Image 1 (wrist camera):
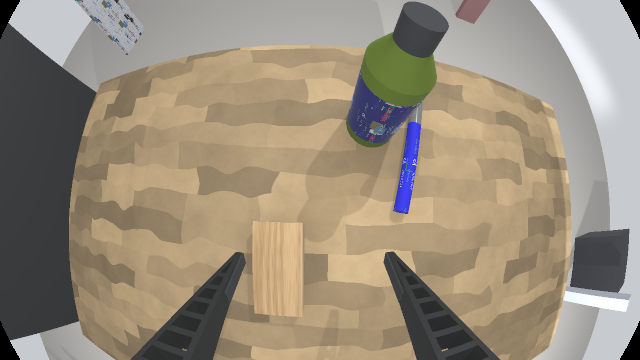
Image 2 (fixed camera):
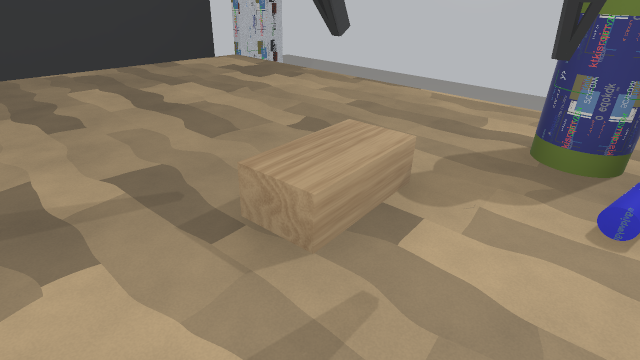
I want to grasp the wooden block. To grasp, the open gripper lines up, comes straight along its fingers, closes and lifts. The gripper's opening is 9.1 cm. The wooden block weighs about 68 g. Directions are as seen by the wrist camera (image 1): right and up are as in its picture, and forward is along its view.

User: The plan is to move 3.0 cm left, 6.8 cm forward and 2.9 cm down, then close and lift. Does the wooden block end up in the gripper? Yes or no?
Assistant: Yes

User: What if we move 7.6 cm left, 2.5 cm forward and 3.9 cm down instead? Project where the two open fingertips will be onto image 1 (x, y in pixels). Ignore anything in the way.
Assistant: (182, 278) and (277, 291)

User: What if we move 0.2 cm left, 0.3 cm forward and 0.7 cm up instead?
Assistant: (242, 246) and (380, 246)

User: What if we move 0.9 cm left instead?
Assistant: (231, 256) and (370, 258)

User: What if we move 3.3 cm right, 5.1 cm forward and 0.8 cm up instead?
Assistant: (301, 230) and (403, 227)
